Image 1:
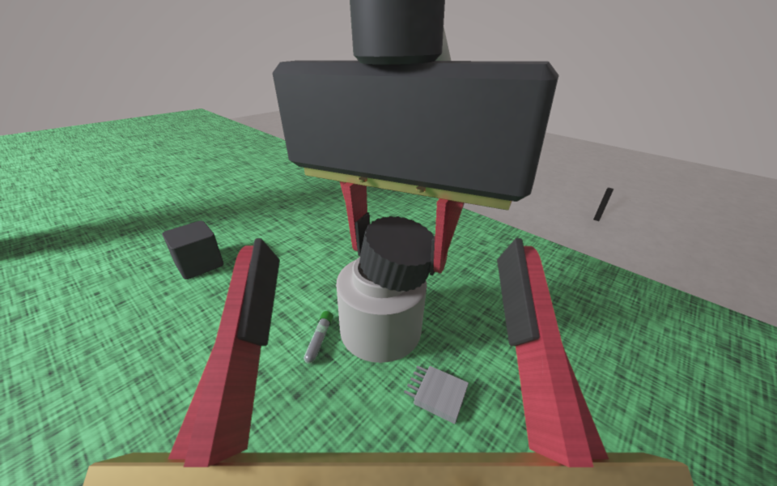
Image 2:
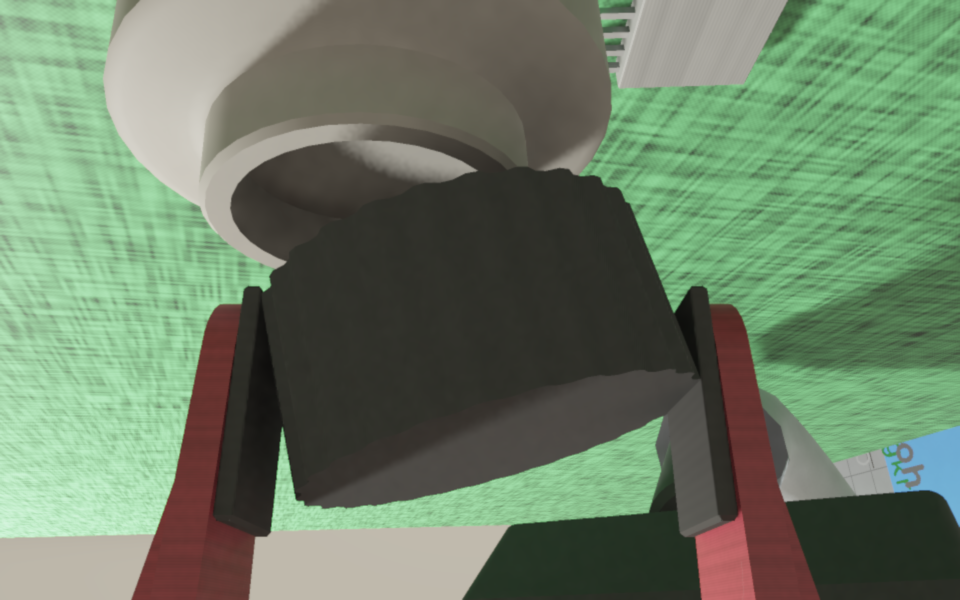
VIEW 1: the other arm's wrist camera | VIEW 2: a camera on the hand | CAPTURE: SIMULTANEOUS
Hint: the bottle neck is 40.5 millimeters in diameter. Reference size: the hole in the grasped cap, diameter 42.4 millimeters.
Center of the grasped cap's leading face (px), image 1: (394, 264)
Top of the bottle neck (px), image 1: (382, 267)
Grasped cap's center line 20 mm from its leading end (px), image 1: (401, 241)
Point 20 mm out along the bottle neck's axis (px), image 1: (382, 242)
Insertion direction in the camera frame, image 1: [-0.03, 0.83, 0.56]
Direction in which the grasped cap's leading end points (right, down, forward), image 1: [-0.21, 0.75, 0.63]
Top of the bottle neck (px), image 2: (369, 219)
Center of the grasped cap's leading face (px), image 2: (452, 276)
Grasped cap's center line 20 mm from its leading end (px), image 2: (496, 430)
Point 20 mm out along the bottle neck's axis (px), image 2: (369, 372)
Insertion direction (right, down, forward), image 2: [-0.06, -0.92, 0.40]
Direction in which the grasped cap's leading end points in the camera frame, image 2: [-0.26, -0.89, 0.37]
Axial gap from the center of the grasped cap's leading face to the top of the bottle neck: 7 mm
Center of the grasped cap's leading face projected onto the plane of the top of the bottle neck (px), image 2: (449, 223)
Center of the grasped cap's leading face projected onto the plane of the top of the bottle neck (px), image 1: (394, 273)
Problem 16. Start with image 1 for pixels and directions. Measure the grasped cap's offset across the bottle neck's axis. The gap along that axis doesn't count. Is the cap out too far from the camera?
No
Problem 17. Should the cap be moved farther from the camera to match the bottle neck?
Yes
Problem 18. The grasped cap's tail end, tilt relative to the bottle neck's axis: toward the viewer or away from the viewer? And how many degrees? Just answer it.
Toward, 6 degrees
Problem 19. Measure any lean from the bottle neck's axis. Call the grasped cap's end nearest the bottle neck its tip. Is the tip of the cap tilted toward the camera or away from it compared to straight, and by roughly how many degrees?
Away from the camera, 6°
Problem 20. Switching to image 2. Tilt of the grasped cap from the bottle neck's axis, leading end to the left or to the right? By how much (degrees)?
Left, 12 degrees
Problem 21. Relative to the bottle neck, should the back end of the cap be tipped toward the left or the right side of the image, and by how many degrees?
Toward the left side, 12 degrees
